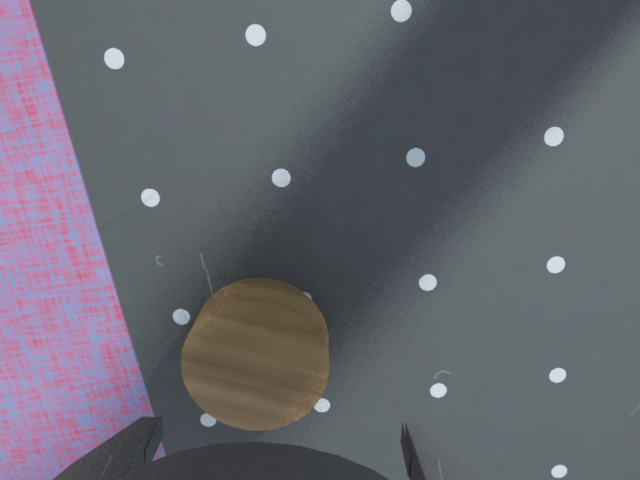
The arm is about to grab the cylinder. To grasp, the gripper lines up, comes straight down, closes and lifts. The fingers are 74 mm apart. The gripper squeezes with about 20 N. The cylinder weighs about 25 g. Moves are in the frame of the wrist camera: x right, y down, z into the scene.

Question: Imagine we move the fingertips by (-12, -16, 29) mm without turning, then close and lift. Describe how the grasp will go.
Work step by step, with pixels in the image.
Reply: Open fingertips: (154, 353) and (356, 358)
Their height above the table: 11 mm
Way in: clear.
The fingers overlap it by 9 mm from their tips.
Width at the pads: 50 mm
Once gripped, the pads press on it head-on.
Weight: about 25 g
Center of mass: (258, 353), 1 mm horizontally from the middle of where it's gripped
The pads can hold that.
Answer: It's held firmly, and lifts cleanly.
